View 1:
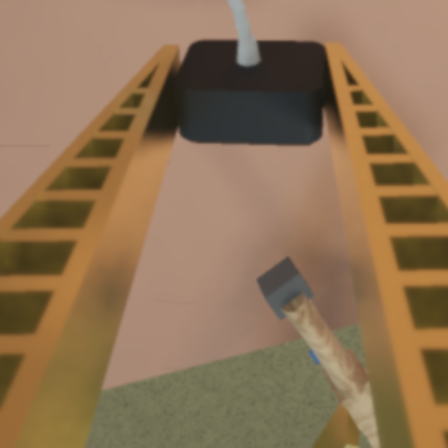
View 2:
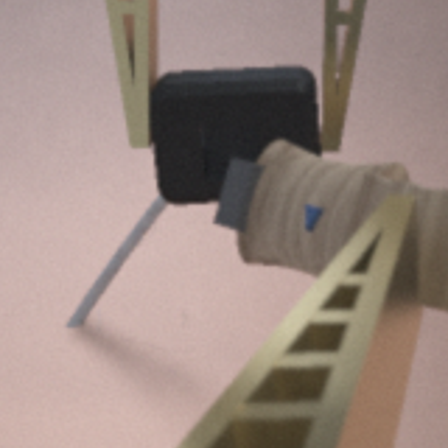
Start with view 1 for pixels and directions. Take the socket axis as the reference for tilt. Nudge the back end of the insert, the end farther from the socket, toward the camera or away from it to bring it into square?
Away from it

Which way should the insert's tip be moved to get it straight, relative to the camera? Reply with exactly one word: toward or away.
toward

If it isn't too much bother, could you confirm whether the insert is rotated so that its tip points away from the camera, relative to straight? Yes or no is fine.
Yes

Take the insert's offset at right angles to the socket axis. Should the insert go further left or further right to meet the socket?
left

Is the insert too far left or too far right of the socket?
right

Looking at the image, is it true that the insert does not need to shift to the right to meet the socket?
Yes

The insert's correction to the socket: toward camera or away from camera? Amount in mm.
Away from camera, 5.6 mm.

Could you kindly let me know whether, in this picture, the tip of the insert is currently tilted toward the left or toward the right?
The tip is tilted toward the left.

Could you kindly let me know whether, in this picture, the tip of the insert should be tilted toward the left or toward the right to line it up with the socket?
The tip should be tilted toward the right.

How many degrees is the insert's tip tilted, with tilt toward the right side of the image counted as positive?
-29°
